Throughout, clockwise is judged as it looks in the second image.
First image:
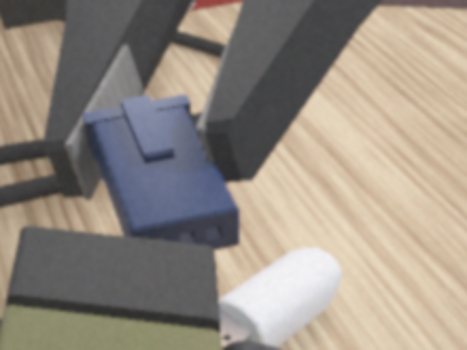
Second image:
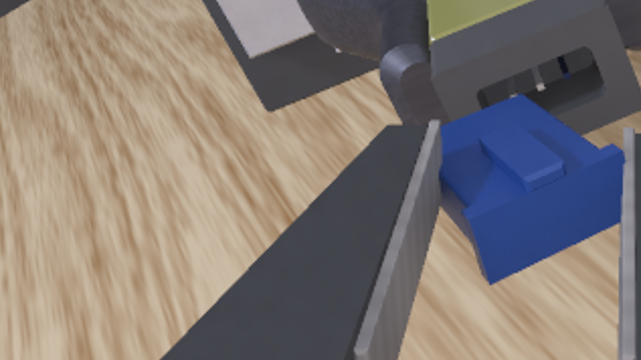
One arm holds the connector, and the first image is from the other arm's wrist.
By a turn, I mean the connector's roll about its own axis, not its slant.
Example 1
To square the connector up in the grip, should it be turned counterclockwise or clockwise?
Clockwise
